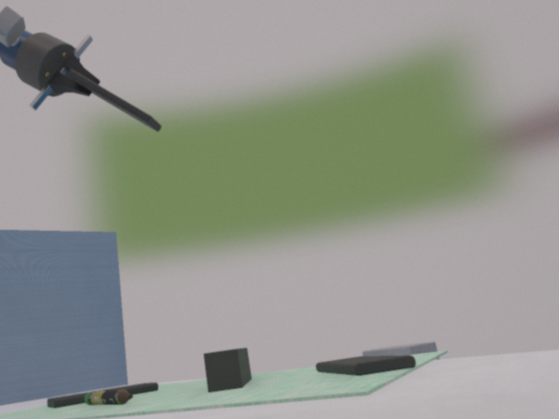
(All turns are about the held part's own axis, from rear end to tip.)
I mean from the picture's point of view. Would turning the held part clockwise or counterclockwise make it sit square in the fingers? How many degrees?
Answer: Clockwise, 12°
